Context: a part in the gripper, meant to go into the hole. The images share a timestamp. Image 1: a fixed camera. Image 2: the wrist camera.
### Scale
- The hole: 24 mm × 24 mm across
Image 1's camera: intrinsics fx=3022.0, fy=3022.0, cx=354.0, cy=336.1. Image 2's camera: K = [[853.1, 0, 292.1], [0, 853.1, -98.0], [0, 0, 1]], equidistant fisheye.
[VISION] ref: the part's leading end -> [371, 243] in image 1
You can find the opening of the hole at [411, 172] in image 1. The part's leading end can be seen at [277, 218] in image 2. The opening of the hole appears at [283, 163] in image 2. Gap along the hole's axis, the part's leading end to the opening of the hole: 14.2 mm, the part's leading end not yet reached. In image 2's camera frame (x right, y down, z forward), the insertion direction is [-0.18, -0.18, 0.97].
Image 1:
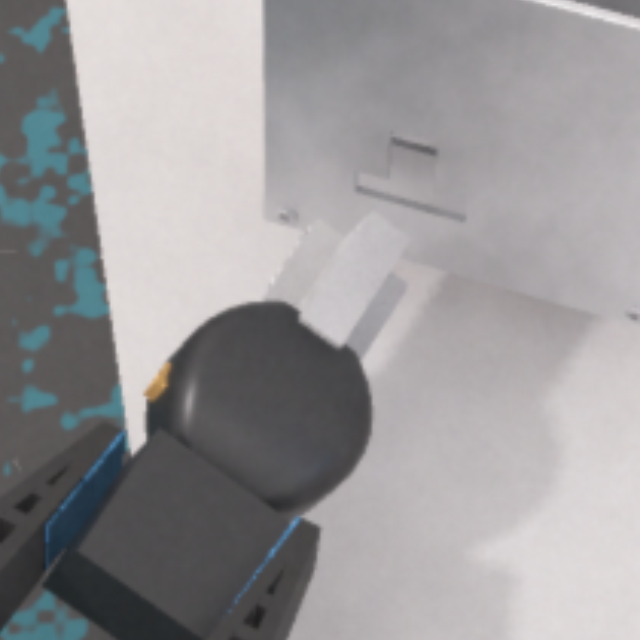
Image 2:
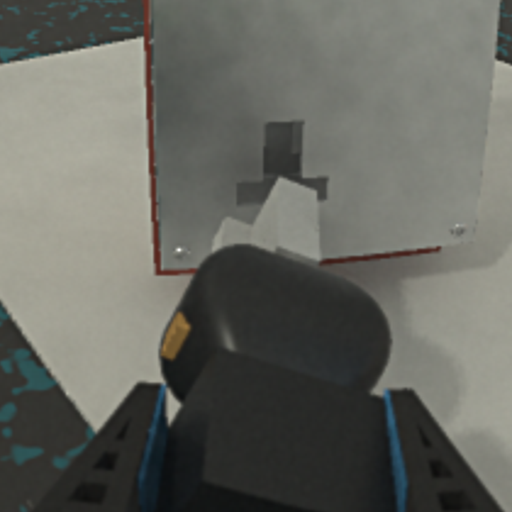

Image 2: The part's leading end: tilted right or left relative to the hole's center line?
right

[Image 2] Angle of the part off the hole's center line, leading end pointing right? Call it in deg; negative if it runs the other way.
10

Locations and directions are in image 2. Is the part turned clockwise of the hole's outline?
Yes.

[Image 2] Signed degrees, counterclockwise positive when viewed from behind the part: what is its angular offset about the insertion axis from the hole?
-23

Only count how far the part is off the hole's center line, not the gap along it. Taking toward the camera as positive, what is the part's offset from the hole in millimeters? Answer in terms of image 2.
-6.2 mm

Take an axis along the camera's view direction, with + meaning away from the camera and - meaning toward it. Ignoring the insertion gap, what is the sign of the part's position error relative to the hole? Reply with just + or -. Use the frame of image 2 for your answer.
+
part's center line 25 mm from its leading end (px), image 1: [311, 335]
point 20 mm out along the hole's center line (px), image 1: [381, 248]
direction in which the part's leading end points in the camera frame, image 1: [0.48, -0.75, 0.46]
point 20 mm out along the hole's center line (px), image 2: [297, 202]
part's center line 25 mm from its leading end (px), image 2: [276, 281]
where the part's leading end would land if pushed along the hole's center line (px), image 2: [268, 190]
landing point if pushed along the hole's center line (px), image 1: [393, 190]
